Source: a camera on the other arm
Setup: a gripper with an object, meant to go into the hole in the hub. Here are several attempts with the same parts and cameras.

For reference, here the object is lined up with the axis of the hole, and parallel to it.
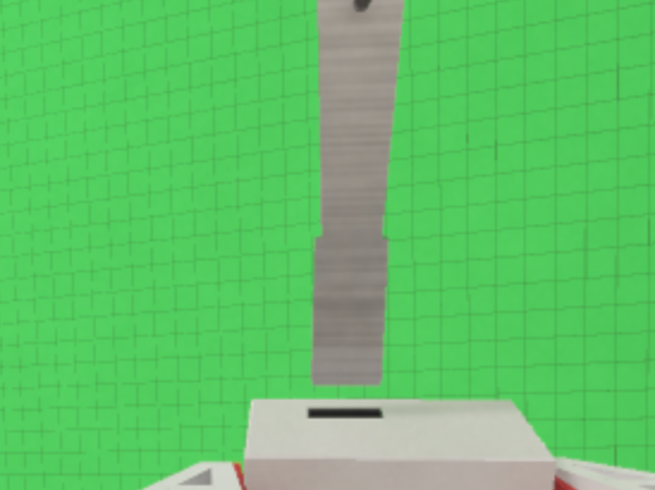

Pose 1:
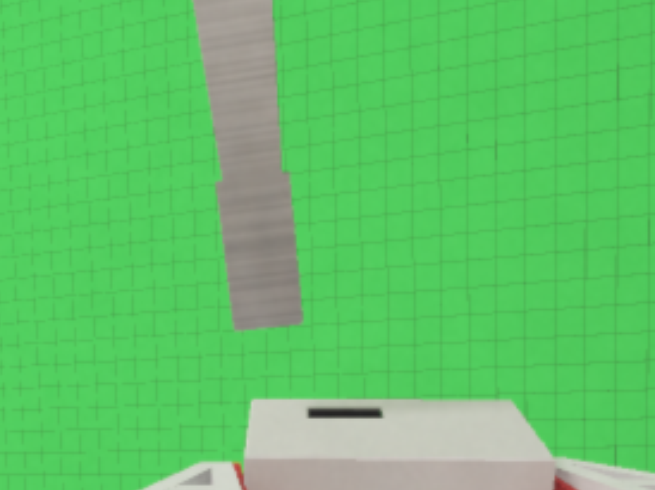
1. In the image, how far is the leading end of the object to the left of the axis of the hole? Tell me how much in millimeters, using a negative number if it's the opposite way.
10.4
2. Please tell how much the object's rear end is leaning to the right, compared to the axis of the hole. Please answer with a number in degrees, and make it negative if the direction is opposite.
-6
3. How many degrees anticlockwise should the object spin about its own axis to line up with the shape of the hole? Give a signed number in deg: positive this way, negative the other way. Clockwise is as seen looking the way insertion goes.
1
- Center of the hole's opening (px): x=344, y=412

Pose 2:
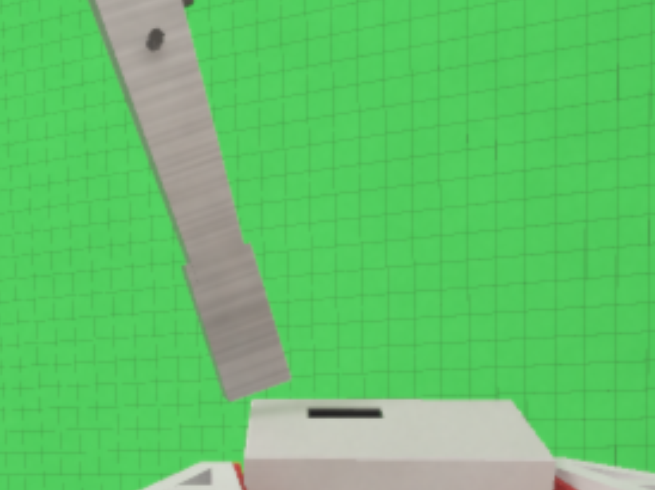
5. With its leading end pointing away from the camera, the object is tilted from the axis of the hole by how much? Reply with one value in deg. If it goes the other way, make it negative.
-5
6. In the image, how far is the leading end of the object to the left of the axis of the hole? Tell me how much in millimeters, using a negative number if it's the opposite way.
11.9
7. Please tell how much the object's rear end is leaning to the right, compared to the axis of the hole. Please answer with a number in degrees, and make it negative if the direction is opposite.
-17
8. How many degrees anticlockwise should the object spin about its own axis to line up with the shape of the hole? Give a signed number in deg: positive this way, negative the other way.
-17
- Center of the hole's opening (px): x=344, y=412

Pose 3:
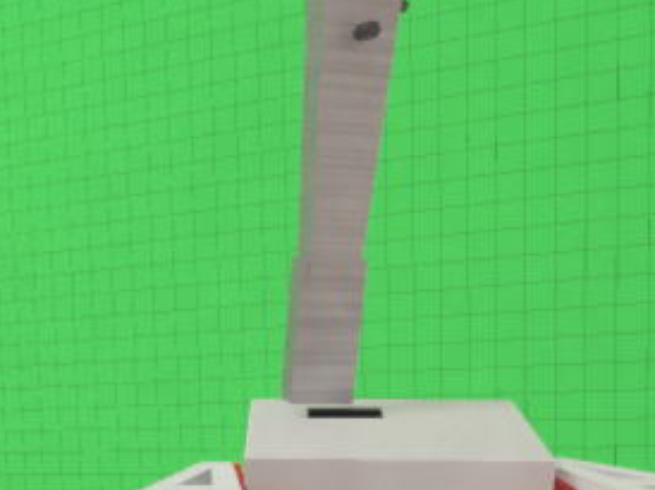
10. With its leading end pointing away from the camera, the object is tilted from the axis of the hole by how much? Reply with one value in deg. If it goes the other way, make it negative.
-6
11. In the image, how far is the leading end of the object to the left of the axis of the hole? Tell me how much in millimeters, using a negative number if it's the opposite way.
3.9
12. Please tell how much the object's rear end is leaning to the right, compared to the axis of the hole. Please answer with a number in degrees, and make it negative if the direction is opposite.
4
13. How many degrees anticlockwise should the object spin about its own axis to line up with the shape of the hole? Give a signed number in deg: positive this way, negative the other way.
-22
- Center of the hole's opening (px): x=344, y=412
